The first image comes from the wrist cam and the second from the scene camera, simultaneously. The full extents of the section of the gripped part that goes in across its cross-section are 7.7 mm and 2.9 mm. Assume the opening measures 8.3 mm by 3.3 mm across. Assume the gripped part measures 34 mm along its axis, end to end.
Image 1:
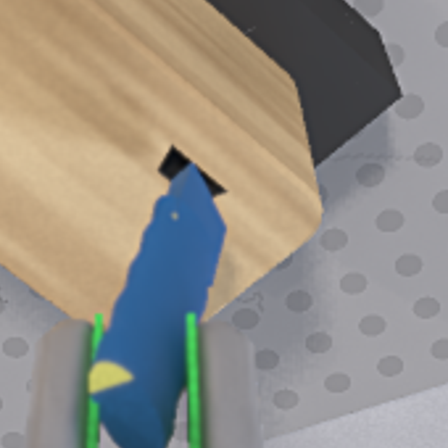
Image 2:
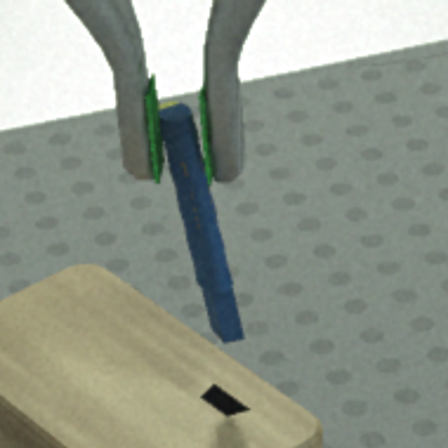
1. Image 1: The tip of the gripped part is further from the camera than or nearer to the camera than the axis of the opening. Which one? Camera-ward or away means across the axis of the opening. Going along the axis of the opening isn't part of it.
Nearer
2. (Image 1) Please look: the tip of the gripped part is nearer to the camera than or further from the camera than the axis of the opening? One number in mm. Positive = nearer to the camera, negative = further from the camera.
4.0
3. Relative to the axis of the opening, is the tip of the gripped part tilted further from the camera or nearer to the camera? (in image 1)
Further
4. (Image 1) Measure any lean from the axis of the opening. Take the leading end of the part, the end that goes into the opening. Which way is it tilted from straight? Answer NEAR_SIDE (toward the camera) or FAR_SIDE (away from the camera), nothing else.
FAR_SIDE
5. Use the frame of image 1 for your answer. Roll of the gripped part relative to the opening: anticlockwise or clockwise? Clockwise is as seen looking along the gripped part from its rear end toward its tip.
Clockwise
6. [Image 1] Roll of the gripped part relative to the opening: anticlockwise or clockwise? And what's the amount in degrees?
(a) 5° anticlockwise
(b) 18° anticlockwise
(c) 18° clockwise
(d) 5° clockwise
c
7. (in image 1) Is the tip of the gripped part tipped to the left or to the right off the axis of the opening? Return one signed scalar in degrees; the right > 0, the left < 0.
10
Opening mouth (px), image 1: x=188, y=178
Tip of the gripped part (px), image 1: x=197, y=198
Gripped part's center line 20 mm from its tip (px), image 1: x=162, y=307
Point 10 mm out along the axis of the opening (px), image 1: x=191, y=236
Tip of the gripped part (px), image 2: x=227, y=333
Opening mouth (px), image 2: x=222, y=401
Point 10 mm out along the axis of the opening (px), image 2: x=218, y=345
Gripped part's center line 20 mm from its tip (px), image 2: x=196, y=206
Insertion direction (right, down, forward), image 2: [0.07, 0.73, 0.68]
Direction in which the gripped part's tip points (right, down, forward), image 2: [0.22, 0.83, 0.52]
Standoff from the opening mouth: 9.1 mm
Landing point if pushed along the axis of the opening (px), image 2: x=230, y=384
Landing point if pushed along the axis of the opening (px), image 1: x=195, y=146
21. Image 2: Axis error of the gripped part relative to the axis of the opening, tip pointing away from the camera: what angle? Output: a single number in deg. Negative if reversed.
-11
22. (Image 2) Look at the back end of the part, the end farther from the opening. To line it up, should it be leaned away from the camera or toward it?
Toward it
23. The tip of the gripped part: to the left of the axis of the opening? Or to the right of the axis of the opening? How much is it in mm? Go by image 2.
1.3 mm right
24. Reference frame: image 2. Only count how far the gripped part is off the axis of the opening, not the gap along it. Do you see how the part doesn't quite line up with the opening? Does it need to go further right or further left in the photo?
It needs to go further left.
